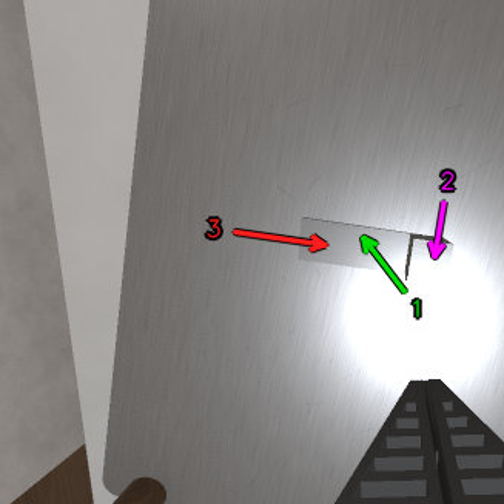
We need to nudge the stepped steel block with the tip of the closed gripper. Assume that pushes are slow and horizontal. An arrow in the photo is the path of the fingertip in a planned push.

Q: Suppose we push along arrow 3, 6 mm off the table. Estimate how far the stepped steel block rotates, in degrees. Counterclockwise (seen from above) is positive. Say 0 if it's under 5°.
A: 0
